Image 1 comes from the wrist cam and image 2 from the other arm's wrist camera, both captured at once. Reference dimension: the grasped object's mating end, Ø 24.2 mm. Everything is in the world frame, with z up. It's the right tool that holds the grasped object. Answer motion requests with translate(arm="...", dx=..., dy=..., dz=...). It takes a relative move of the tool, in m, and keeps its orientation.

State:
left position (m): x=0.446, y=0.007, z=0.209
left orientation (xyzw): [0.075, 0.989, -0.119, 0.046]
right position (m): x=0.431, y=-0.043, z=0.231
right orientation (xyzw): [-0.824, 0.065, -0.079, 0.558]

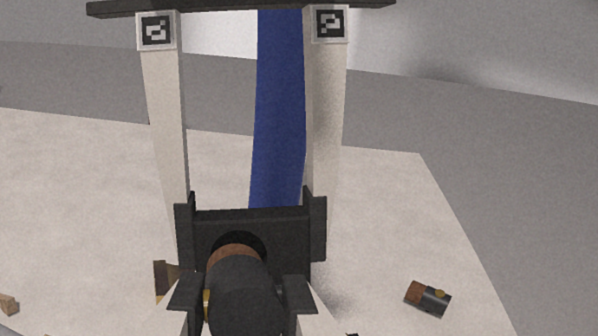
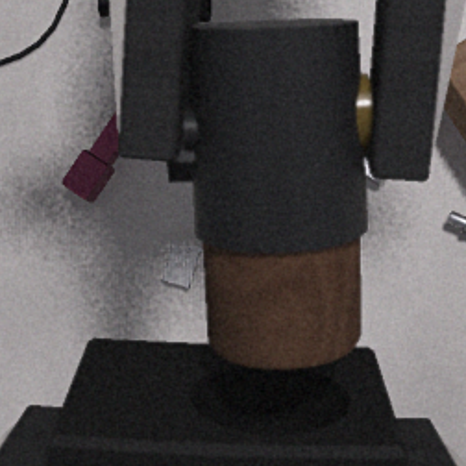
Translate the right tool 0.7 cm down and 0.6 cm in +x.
translate(arm="right", dx=0.006, dy=0.000, dz=-0.007)
